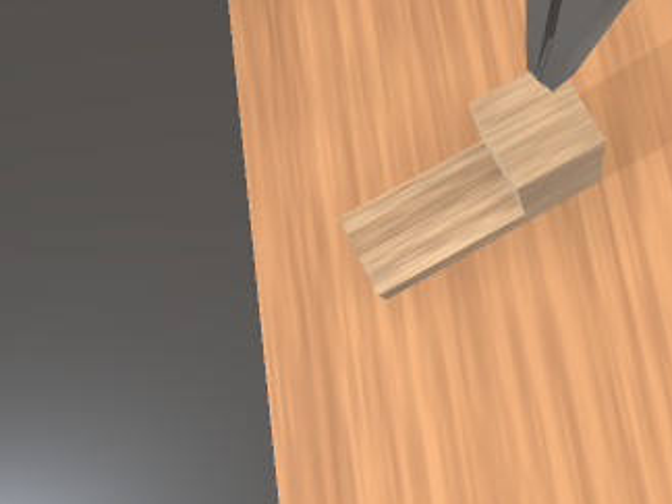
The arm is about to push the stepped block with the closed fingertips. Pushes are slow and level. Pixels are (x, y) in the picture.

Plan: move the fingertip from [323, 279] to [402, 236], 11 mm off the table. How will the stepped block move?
It slides along with almost no turn.
